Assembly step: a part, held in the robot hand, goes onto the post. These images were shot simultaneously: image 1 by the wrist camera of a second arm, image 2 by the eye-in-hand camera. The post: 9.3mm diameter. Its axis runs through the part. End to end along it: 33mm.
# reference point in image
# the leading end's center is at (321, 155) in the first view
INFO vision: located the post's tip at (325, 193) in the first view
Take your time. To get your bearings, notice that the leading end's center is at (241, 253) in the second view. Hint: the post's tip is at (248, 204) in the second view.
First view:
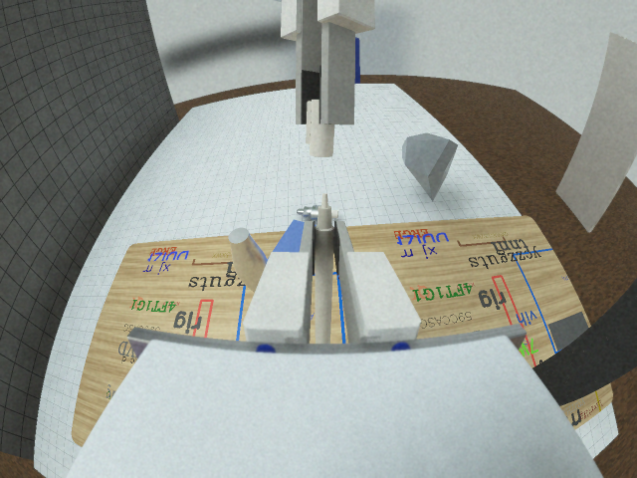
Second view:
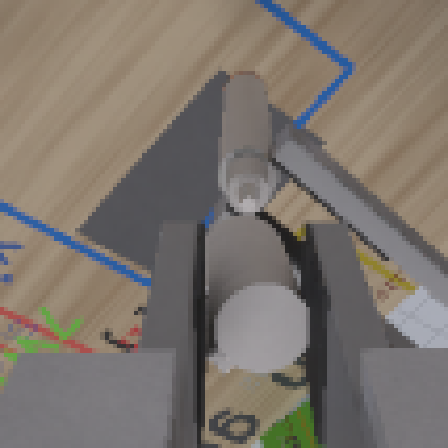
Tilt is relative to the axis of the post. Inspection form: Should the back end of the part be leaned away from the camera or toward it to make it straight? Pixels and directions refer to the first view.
The back end should be leaned 5° away from the camera.
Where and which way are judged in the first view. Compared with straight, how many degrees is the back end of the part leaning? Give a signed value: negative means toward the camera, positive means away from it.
-5°
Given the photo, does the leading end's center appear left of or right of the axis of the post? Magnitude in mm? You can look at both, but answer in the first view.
2 mm left
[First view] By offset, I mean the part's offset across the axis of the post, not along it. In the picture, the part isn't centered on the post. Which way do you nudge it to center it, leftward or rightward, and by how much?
Rightward, 2 mm
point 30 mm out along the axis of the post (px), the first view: (325, 144)
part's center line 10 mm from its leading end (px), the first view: (322, 138)
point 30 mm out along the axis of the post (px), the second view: (250, 253)
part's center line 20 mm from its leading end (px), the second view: (254, 296)
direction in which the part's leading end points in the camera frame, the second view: [-0.11, -0.36, 0.93]
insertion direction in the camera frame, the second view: [-0.02, -0.34, 0.94]
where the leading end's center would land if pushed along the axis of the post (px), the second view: (241, 215)
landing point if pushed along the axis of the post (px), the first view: (320, 193)
